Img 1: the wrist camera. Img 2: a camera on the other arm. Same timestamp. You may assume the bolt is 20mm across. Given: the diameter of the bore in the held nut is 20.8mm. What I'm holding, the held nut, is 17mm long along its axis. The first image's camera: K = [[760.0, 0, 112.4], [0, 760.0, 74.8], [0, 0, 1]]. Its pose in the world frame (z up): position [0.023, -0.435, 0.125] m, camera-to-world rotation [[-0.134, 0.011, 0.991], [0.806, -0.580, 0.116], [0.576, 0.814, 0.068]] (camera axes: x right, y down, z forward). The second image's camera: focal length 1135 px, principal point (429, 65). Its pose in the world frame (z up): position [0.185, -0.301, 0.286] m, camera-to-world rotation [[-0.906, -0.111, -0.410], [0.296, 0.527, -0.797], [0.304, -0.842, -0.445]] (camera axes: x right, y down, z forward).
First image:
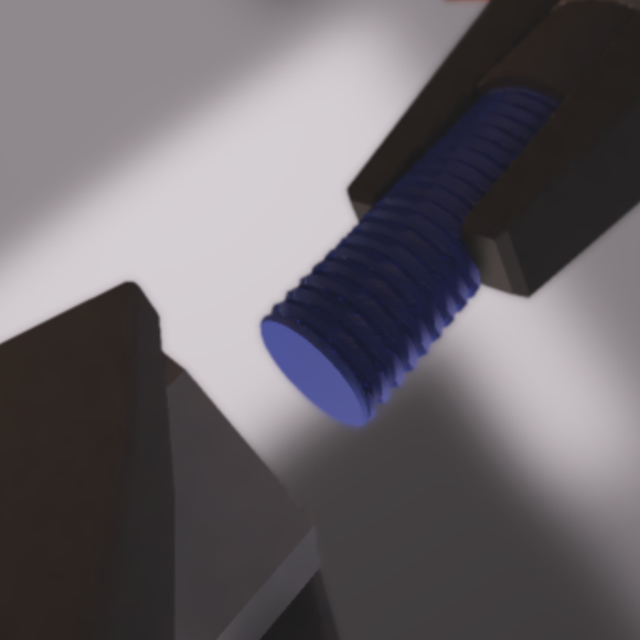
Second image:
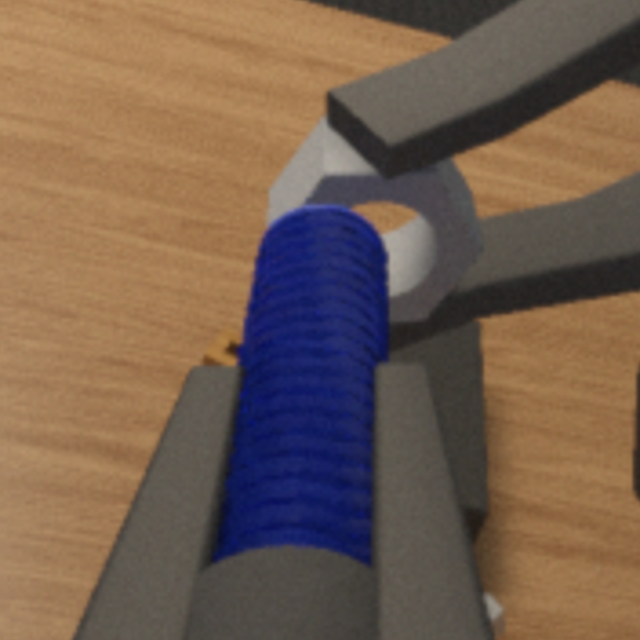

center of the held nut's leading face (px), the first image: (211, 430)
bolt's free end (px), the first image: (308, 372)
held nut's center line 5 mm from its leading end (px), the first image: (180, 462)
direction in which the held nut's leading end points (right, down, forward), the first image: [0.75, -0.59, 0.32]
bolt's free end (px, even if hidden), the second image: (322, 256)
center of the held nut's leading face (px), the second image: (376, 251)
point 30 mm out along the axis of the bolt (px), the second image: (332, 149)
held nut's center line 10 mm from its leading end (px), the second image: (373, 214)
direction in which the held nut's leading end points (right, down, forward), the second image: [0.10, 0.51, -0.85]
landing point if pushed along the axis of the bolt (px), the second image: (375, 327)
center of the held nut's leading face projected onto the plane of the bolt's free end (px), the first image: (315, 322)
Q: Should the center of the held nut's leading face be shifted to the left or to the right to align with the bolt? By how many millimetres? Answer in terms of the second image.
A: 8.5 mm left
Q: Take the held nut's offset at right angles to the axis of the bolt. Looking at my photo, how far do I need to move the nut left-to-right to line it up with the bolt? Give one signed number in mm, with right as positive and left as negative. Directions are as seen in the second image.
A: -8.5 mm
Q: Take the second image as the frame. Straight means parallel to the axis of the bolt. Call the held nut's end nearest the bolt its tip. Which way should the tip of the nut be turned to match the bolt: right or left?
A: Left
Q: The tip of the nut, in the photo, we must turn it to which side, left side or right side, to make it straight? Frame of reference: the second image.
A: left
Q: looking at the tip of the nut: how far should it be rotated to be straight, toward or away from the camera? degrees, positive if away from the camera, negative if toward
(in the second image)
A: -3.4°
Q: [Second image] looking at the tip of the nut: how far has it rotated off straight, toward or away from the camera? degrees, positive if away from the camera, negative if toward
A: +3.4°
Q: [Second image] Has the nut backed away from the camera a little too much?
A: Yes
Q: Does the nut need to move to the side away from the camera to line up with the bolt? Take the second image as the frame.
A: No
